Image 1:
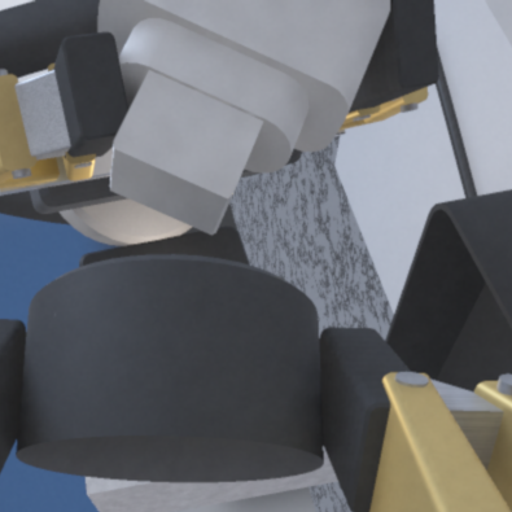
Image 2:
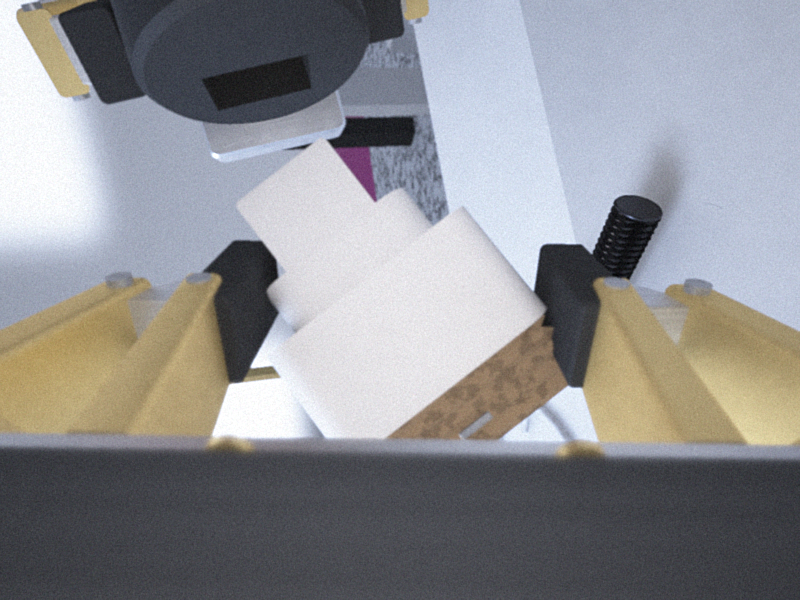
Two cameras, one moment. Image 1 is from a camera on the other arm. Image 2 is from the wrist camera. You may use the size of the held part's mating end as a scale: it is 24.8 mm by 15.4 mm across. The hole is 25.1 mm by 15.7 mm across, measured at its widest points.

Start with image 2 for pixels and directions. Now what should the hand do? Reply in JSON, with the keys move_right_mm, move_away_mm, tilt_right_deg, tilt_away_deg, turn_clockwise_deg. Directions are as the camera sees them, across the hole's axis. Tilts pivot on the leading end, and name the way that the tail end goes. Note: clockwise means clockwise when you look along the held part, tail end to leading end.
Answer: {"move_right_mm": 1.0, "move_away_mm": 4.4, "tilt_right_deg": -20, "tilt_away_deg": 2, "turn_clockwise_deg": 8}

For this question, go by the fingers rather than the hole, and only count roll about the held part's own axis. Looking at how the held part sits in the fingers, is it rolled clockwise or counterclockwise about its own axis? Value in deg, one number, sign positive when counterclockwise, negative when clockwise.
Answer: -1
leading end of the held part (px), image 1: [165, 194]
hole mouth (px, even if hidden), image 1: [167, 305]
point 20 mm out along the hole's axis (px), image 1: [170, 209]
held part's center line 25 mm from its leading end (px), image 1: [209, 99]
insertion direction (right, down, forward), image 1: [-0.02, 0.97, -0.26]
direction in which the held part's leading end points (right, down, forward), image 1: [-0.36, 0.89, -0.27]
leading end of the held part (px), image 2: [286, 178]
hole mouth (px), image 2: [260, 83]
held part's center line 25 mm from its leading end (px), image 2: [350, 261]
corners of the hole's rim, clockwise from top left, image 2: [200, 78], [308, 54], [311, 88], [218, 110]
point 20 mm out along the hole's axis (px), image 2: [284, 160]
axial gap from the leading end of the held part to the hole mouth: 26.0 mm
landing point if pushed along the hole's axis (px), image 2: [253, 75]
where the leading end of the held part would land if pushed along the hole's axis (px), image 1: [162, 314]

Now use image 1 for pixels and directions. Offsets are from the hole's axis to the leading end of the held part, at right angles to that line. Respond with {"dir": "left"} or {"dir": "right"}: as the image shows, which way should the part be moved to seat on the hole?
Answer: {"dir": "right"}

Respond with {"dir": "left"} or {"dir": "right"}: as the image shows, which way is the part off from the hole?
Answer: {"dir": "left"}
